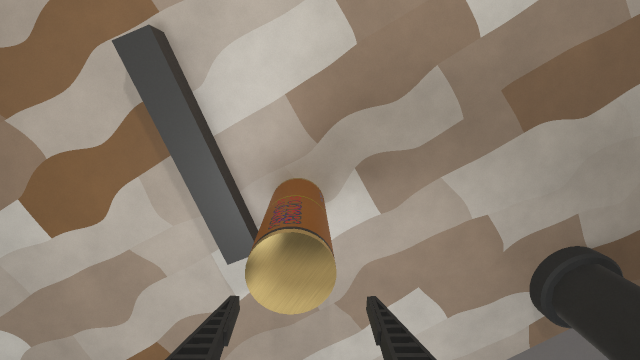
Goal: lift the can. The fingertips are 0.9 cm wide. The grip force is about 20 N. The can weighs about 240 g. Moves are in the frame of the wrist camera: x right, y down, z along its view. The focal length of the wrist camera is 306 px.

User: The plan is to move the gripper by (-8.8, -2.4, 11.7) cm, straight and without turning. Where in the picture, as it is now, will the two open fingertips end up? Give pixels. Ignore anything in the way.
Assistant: (177, 225) and (252, 226)

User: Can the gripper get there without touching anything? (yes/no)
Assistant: no
